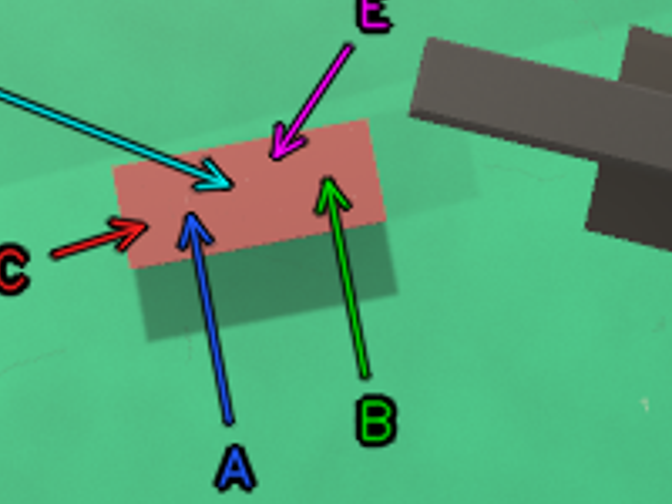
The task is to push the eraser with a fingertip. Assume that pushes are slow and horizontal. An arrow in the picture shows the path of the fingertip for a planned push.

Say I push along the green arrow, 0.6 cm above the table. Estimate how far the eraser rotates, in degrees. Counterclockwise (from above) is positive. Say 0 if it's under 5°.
31
